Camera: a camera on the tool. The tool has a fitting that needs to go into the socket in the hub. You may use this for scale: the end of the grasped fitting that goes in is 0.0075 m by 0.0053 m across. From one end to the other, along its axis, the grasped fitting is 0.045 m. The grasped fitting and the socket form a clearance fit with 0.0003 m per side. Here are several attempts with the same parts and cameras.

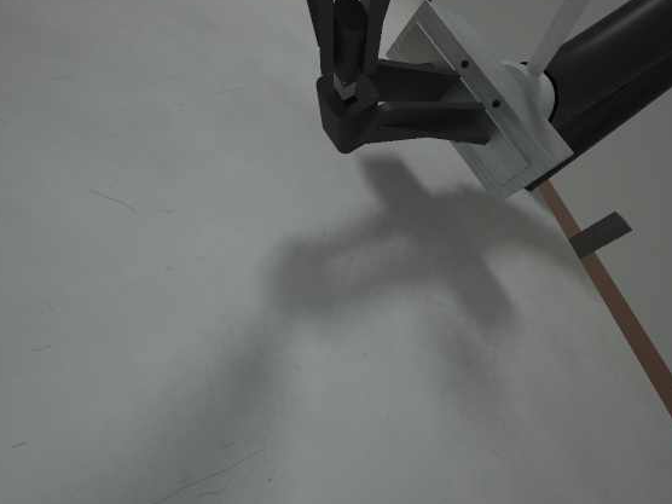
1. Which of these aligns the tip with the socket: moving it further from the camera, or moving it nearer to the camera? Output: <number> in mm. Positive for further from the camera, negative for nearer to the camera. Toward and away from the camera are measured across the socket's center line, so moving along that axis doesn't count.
-2.1
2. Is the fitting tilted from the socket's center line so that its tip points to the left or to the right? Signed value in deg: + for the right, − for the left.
-3.2
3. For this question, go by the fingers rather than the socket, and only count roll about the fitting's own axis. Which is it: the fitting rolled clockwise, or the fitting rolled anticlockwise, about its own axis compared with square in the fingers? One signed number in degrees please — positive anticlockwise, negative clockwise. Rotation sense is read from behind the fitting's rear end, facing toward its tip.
27.7
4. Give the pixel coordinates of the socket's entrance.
[346, 95]

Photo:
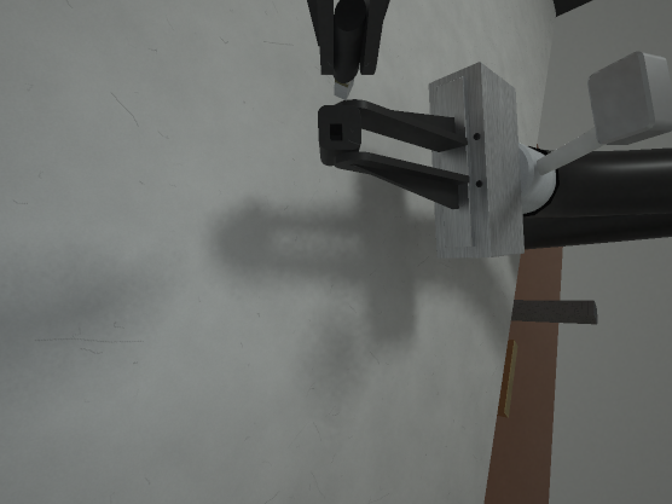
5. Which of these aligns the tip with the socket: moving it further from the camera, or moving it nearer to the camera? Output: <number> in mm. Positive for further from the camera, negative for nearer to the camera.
-8.1
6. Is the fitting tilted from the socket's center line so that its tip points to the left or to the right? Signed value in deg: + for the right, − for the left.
0.1
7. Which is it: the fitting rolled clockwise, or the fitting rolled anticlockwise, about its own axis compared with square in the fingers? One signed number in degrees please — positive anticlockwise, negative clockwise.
-25.5
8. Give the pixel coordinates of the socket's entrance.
[336, 132]

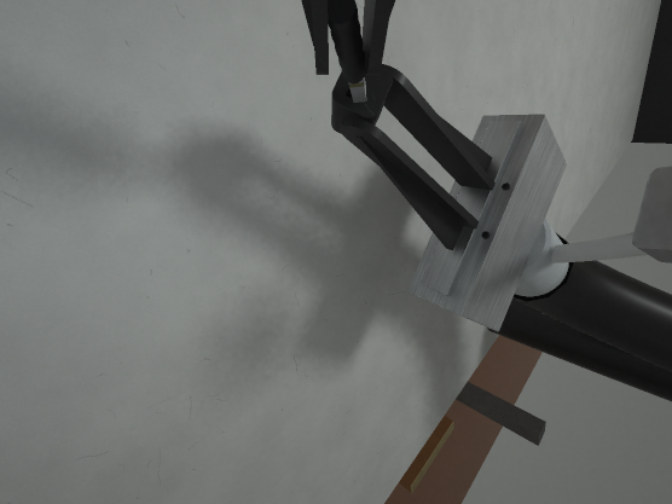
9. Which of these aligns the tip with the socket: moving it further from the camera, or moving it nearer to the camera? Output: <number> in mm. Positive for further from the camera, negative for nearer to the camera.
2.0
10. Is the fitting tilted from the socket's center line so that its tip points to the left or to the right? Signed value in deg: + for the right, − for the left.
12.9
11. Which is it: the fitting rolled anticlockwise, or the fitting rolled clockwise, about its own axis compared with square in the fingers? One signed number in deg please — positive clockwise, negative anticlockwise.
0.6
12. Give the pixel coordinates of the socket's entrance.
[356, 89]
